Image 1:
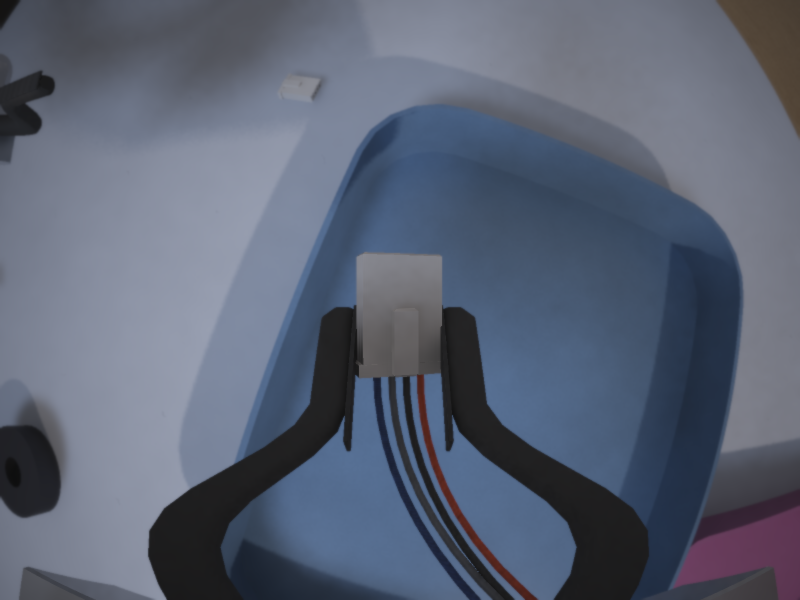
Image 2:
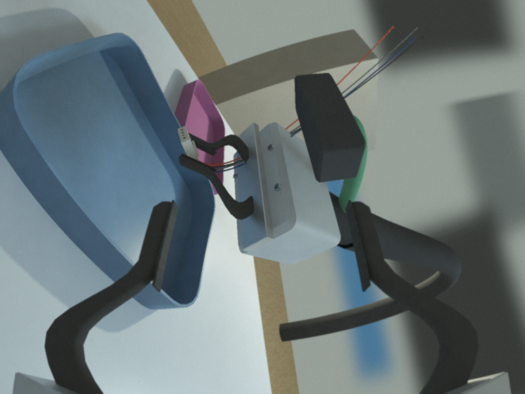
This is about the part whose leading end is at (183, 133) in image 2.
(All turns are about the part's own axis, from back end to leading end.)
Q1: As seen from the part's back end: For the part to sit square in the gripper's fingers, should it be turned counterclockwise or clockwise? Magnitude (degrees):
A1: 17° counterclockwise
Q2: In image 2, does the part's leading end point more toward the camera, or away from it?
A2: Toward
